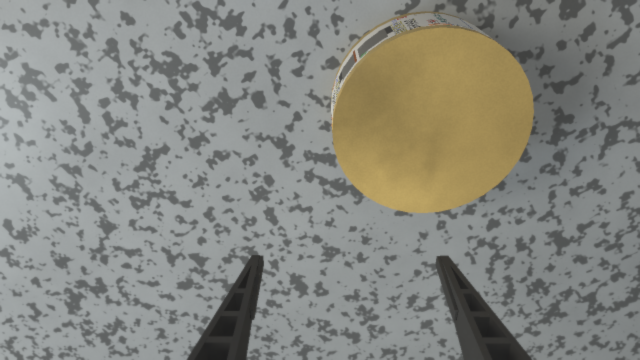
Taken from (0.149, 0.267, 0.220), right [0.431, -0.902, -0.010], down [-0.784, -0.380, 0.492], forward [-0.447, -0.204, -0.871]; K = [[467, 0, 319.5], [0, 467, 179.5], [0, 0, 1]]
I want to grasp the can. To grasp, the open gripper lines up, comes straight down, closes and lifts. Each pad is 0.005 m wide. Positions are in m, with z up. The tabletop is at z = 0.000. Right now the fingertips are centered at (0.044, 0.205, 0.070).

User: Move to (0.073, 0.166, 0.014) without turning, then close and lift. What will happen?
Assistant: A finger hits the can on the way in.
